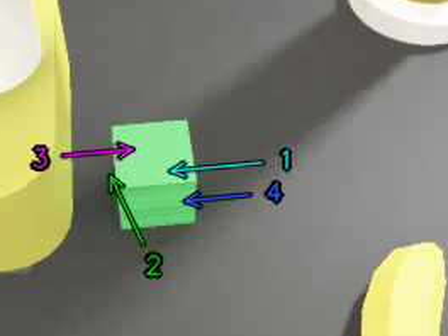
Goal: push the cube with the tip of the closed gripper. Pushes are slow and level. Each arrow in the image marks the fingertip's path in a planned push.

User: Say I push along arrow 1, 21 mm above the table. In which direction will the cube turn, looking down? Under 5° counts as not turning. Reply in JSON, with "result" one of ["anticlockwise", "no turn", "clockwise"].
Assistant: {"result": "no turn"}
